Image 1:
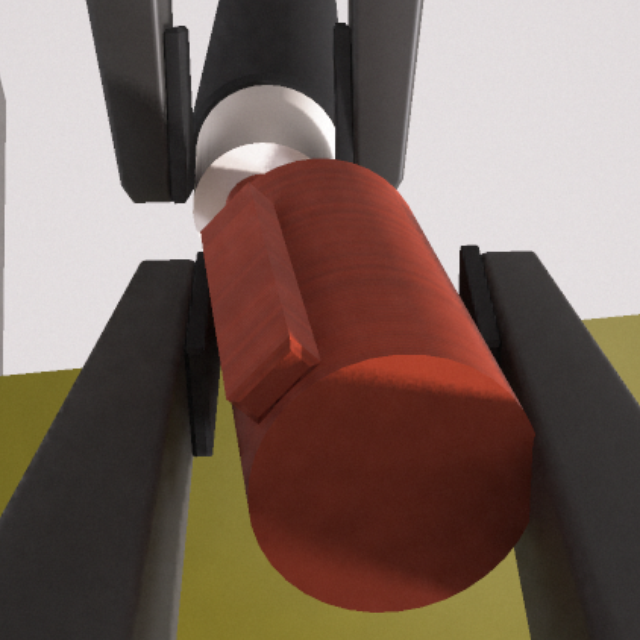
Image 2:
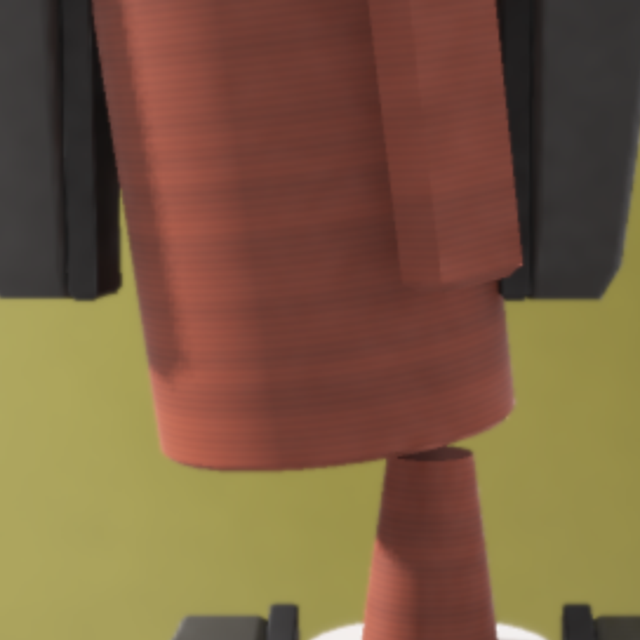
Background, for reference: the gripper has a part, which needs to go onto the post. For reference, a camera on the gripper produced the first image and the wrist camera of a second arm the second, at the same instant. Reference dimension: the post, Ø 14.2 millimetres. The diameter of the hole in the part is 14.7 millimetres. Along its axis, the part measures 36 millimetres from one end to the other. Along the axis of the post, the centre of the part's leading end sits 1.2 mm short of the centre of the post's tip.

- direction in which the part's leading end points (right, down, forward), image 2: [0.12, 0.95, 0.29]
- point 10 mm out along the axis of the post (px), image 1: (258, 308)
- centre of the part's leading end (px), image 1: (316, 259)
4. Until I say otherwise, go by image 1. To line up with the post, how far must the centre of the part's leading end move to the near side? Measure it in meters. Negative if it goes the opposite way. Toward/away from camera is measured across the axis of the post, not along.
0.000
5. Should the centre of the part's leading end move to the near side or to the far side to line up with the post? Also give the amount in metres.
0.000 m
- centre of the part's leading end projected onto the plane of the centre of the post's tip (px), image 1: (316, 253)
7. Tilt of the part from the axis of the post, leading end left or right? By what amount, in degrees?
6.8 degrees left
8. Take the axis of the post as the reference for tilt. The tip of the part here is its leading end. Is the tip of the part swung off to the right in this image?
No.
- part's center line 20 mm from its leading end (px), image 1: (353, 366)
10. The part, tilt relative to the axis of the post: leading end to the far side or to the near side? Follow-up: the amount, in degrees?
1.7 degrees to the far side
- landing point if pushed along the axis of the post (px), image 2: (339, 453)
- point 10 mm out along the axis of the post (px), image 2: (430, 247)
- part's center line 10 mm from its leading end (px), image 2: (312, 224)
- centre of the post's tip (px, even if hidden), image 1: (261, 256)
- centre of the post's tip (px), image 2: (430, 452)
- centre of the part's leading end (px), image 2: (339, 429)
